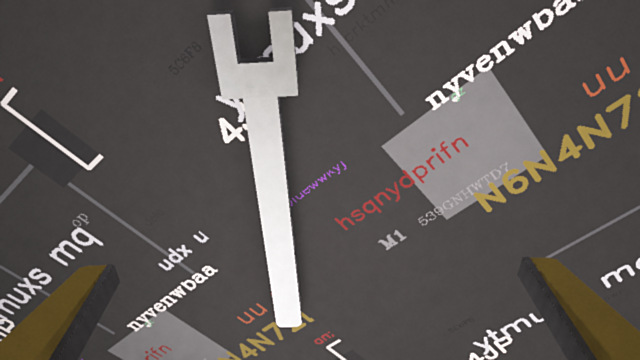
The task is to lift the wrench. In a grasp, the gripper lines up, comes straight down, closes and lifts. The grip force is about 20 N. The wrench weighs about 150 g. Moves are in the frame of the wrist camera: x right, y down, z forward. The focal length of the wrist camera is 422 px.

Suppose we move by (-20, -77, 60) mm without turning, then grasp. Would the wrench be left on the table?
No.

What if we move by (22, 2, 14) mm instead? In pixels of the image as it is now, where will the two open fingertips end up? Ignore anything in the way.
(229, 269) and (578, 263)

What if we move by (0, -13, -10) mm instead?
(93, 218) and (542, 210)
